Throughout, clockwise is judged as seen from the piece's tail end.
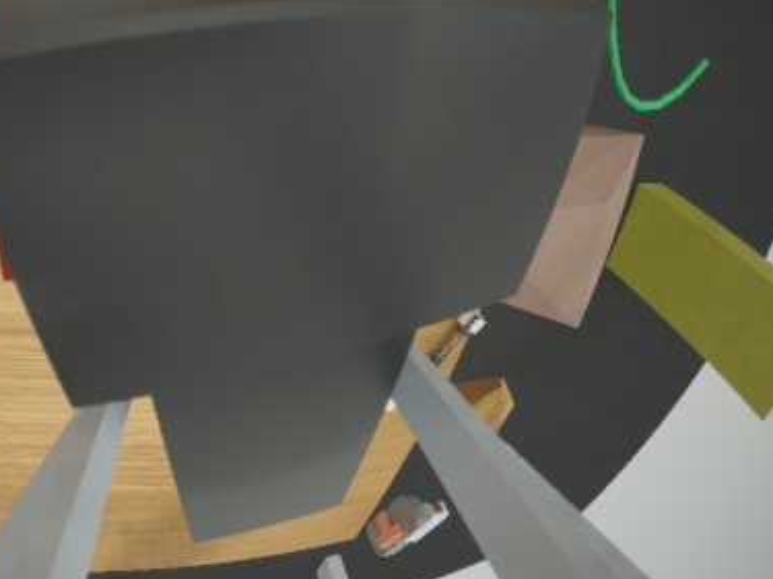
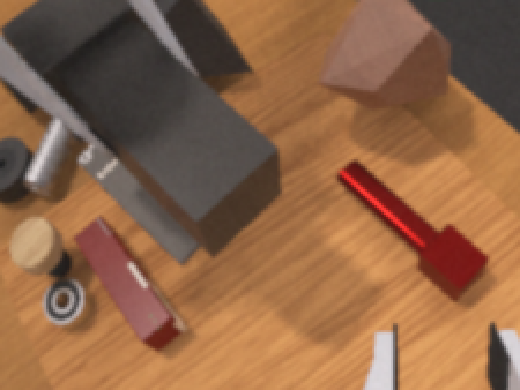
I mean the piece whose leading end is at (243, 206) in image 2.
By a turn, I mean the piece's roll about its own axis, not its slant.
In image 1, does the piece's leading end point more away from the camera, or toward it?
away

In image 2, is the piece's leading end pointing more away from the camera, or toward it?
toward

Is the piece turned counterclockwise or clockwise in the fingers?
counterclockwise
